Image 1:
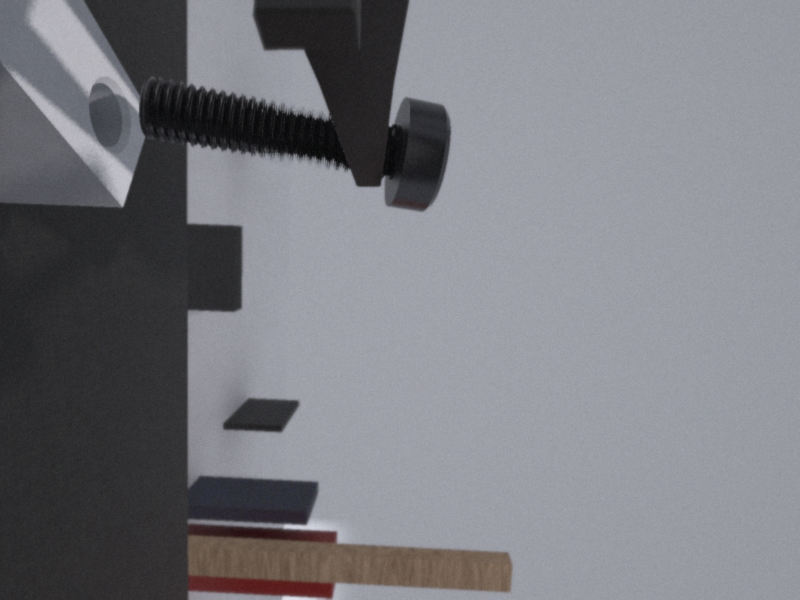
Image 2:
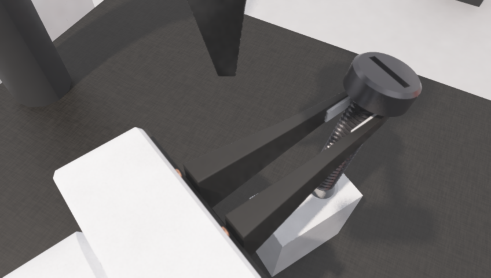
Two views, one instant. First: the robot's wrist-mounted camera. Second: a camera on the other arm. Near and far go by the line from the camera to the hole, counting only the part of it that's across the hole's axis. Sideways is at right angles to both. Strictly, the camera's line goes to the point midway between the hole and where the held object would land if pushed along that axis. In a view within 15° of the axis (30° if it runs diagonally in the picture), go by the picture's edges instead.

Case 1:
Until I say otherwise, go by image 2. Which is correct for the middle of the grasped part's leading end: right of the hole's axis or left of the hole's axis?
Left
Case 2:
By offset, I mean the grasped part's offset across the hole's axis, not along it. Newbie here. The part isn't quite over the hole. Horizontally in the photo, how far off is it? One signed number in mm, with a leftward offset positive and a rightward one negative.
+2.1 mm
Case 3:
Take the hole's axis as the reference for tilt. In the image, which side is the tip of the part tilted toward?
Left
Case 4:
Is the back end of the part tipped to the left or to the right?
right
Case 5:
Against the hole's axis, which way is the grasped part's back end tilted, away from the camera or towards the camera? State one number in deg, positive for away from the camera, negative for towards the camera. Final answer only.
+12
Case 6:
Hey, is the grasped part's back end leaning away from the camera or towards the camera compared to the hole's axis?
Away
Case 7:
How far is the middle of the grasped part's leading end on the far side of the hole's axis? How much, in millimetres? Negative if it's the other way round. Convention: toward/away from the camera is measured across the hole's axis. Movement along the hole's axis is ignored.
-4.9
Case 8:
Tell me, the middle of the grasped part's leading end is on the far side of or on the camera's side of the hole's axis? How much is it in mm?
4.9 mm to the camera's side
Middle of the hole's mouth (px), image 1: [111, 115]
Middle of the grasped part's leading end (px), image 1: [147, 107]
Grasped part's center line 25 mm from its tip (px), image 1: [227, 122]
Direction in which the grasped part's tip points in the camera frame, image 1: [-0.97, -0.12, -0.20]
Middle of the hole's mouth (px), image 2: [322, 185]
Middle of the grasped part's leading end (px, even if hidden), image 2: [321, 180]
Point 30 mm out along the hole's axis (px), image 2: [330, 165]
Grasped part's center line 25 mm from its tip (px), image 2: [334, 158]
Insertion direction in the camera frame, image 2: [-0.03, 0.57, 0.82]
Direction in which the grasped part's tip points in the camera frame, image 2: [-0.22, 0.66, 0.72]
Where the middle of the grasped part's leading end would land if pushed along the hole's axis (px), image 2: [317, 189]
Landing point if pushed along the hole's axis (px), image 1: [102, 105]
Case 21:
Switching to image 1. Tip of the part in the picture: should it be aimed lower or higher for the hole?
lower
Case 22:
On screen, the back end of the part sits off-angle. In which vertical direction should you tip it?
Up
